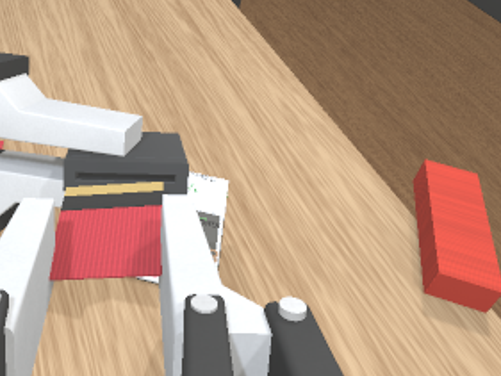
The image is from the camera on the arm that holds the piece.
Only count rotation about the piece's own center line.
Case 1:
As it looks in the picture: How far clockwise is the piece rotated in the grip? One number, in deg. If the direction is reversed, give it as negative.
-8.3
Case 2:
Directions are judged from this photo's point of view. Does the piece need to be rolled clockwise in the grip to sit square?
Yes
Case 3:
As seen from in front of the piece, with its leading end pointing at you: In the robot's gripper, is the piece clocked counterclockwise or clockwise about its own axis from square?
Clockwise
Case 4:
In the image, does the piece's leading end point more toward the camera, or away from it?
Away
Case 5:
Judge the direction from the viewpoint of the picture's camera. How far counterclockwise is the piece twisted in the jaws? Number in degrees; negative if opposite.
8.3
